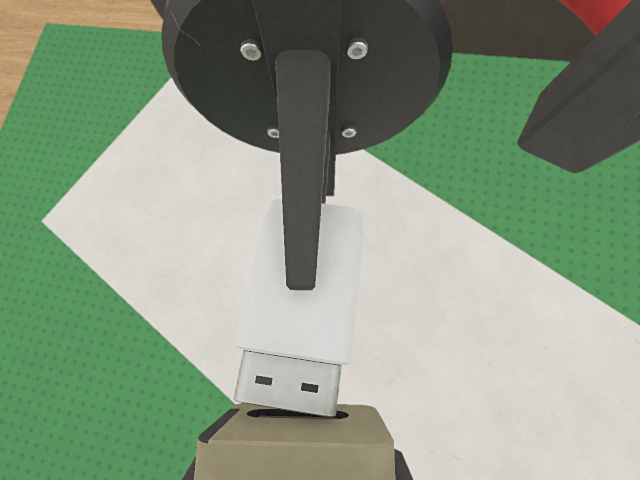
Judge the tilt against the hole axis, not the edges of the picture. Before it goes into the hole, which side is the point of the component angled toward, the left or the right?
It's angled toward the left.
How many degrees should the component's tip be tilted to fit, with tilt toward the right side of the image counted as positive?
7.8°
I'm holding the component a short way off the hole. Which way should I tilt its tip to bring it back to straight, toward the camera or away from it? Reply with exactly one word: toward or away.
away
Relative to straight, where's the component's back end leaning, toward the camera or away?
It's leaning away from the camera.
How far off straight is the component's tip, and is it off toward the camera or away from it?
4.1°, toward the camera
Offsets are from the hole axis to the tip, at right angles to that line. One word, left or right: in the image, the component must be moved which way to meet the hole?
right
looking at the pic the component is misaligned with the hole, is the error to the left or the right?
to the left
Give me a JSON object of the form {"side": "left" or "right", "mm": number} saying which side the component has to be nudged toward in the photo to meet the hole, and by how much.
{"side": "right", "mm": 3.0}
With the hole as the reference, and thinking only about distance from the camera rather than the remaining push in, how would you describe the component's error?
Closer to the camera than the target
